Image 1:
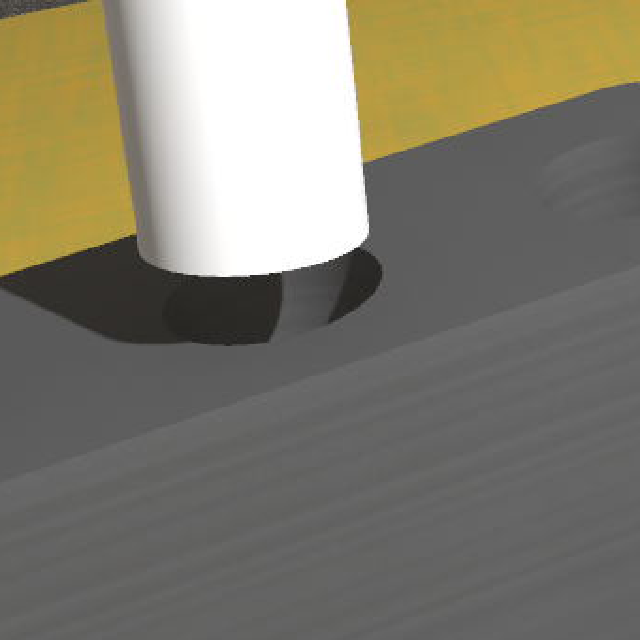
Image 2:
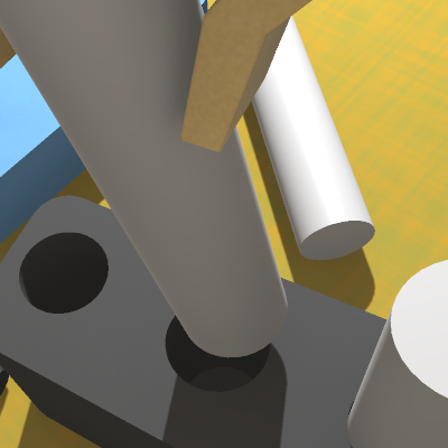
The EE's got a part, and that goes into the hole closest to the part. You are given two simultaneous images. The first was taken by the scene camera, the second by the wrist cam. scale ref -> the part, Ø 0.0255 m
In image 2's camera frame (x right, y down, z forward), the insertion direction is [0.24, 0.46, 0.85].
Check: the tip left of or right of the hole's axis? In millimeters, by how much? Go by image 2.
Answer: right, 4.7 mm
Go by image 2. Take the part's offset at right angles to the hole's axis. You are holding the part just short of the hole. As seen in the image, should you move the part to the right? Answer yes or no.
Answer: No
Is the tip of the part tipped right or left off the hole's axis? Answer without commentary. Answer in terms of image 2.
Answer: right
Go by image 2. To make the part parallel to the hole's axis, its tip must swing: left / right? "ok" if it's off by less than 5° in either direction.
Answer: left
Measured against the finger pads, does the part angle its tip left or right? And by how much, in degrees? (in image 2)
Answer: right, 15°
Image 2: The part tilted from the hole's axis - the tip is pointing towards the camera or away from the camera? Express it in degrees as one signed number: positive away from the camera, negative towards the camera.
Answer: -1
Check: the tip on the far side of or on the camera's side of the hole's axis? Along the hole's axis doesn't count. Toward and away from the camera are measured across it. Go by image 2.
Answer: far side
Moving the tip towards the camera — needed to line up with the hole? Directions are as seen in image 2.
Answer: yes
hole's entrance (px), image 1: (272, 291)
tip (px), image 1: (255, 238)
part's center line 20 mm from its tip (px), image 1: (232, 60)
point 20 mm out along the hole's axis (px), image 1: (230, 131)
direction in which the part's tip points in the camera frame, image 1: [0.04, 0.89, 0.45]
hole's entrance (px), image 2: (216, 342)
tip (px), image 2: (233, 308)
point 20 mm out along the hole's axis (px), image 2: (212, 309)
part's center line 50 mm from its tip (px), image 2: (183, 198)
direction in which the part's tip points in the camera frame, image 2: [0.38, 0.46, 0.80]
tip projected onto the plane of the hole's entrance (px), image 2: (233, 324)
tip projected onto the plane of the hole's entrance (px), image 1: (275, 315)
